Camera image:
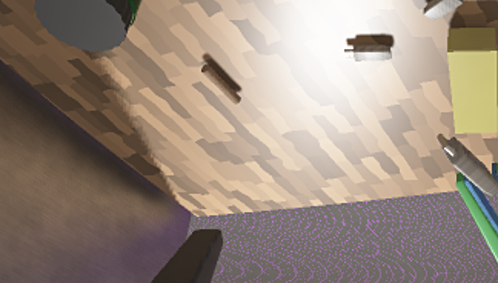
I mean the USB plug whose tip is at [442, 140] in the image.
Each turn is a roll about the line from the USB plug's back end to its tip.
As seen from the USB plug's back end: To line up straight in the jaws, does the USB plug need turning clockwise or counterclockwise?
Counterclockwise

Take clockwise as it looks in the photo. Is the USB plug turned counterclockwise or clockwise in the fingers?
Counterclockwise

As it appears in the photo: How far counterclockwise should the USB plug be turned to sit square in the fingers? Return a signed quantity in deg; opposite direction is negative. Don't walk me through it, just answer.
-26

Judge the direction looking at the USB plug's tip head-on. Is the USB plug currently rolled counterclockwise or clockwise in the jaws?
Counterclockwise
